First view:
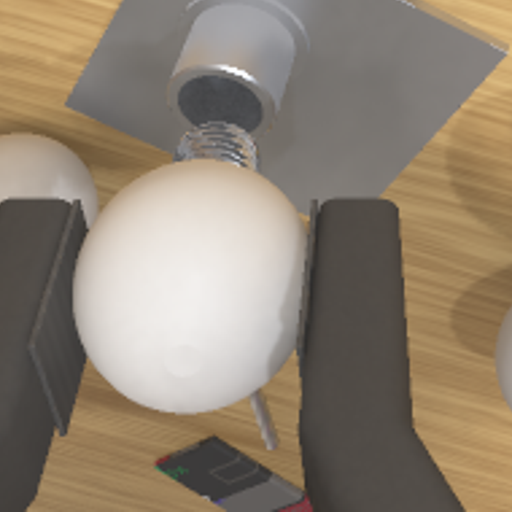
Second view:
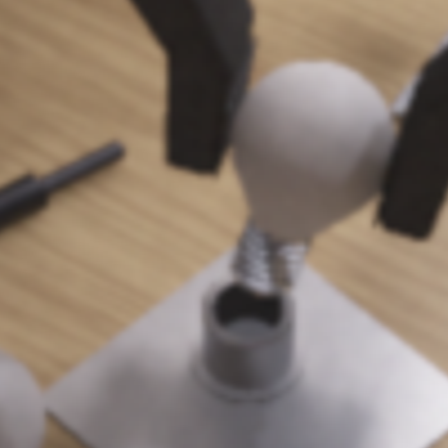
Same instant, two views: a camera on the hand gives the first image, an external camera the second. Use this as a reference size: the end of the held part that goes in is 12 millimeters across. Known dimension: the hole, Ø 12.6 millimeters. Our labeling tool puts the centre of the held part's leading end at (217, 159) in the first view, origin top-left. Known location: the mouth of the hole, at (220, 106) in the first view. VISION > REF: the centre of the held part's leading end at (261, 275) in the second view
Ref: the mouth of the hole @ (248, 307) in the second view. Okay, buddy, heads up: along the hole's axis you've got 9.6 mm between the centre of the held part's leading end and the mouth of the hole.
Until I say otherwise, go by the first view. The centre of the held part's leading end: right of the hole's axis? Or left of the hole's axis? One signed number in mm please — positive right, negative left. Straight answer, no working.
2
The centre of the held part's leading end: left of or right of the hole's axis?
Right
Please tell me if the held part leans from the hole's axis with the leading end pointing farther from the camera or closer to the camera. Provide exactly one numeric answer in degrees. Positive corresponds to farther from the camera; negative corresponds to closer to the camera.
23.5
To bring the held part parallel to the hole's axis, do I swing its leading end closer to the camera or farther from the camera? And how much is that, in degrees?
Closer, 23.5°
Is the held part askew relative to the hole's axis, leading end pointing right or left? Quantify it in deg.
Left, 4.6°
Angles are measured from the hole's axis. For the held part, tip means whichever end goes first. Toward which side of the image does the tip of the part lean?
Left
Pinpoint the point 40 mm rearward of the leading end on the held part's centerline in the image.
(184, 355)
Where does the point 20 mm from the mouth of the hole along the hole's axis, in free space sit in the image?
(178, 222)
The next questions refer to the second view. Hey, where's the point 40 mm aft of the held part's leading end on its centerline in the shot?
(336, 82)
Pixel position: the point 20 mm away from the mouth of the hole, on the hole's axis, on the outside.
(248, 235)
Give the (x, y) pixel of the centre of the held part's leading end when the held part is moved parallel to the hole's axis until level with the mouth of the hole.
(261, 310)
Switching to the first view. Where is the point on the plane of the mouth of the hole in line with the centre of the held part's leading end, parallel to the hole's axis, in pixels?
(235, 107)
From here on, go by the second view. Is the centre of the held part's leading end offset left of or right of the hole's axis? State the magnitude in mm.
Right, 2 mm
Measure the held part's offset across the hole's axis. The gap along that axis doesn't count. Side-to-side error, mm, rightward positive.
2 mm
